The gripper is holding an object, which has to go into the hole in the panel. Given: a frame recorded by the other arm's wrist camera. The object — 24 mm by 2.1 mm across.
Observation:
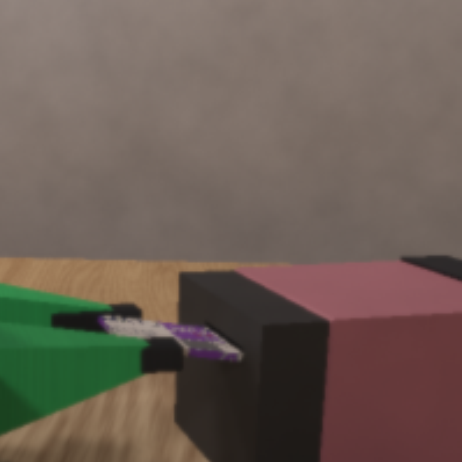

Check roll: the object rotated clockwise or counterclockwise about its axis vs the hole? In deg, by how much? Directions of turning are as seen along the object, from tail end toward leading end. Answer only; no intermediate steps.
0°

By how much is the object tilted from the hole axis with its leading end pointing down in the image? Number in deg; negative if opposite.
+9

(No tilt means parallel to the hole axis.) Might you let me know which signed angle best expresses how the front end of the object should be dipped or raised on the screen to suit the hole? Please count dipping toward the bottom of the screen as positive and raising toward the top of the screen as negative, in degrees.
-9°

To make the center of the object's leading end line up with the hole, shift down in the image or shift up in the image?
Up

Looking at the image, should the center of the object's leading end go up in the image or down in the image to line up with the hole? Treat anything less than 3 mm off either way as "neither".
neither

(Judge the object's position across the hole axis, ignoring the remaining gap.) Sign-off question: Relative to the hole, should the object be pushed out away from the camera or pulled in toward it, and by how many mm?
Out away from the camera, 3.8 mm

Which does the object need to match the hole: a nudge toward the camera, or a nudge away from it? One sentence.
It needs a nudge away from the camera.
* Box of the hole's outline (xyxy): [205, 320, 243, 360]
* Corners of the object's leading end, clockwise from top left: (206, 327), (243, 353), (241, 361), (205, 334)
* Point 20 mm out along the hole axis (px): (153, 343)
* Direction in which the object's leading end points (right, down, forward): [0.97, 0.12, 0.20]
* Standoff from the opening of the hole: 1.7 mm
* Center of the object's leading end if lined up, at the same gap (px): (217, 340)
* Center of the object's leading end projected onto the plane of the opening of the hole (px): (229, 343)
